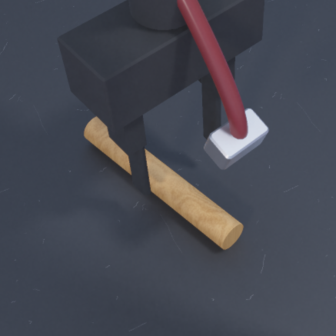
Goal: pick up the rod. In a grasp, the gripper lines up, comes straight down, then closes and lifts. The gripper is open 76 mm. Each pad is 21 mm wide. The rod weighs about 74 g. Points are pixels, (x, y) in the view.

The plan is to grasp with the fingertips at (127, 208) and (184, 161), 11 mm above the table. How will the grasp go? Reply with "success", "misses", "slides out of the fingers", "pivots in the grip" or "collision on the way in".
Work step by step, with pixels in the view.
Way in: clear.
The fingers overlap it by 18 mm from their tips.
Width at the pads: 28 mm
Once gripped, the pads press on it head-on.
Weight: about 74 g
Center of mass: (160, 179), 0 mm horizontally from the middle of where it's gripped
The pads can hold that.
Answer: success
